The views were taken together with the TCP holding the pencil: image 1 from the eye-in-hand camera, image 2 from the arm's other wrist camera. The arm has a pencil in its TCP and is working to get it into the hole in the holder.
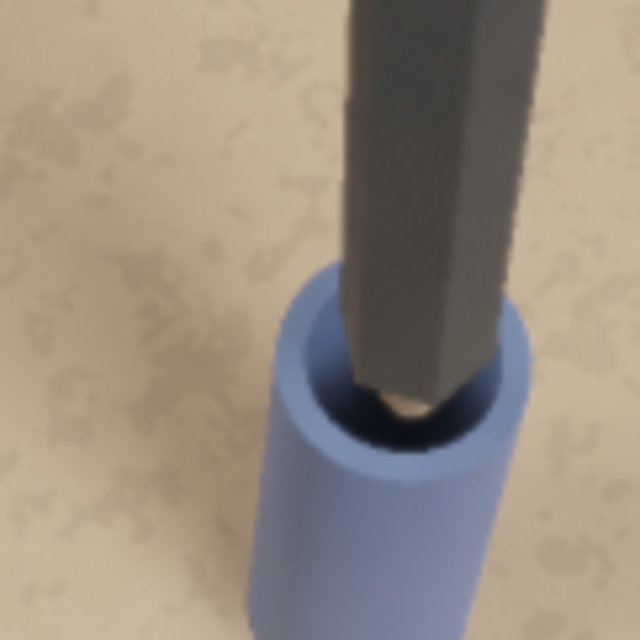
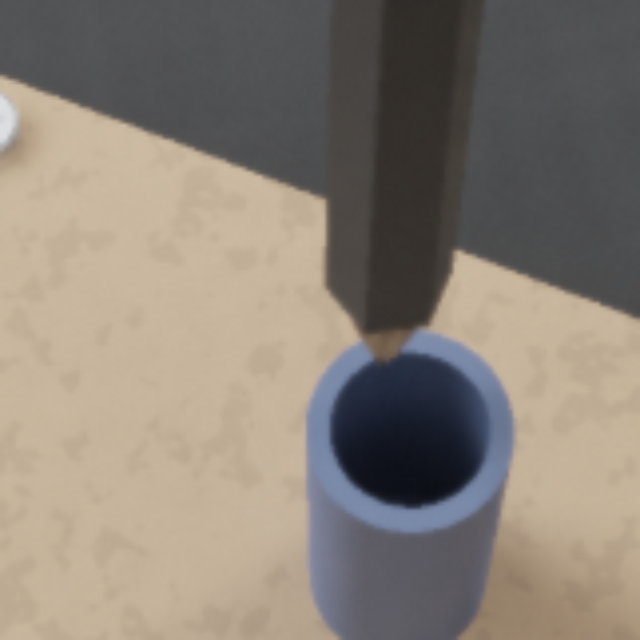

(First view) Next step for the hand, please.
Swing the pencil's back end 2.1° to the right and 5.1° further from the camera, pivoting on its bottom. Move the pencil 4.4 mm further from the camera. Then push it straight in.
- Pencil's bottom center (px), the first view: (409,413)
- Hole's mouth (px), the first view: (404,361)
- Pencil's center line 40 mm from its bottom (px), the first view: (435,125)
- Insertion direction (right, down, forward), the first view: [-0.05, 0.41, 0.91]
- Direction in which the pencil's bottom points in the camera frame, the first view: [0.00, 0.34, 0.94]
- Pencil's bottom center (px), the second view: (382,361)
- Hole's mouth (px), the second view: (410,429)
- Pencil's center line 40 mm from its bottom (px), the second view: (403,75)
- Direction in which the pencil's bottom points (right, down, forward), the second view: [-0.01, 0.53, 0.85]
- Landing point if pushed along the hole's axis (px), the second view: (382,374)
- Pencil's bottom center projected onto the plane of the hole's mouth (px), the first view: (405,433)
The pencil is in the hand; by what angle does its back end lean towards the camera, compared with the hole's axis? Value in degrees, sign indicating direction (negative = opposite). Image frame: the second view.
-5.5
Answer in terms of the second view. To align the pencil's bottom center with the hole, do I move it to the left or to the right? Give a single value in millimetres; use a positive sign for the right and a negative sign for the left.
2.2
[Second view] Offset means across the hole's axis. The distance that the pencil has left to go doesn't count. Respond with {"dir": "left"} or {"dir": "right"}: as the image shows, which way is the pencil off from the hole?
{"dir": "left"}
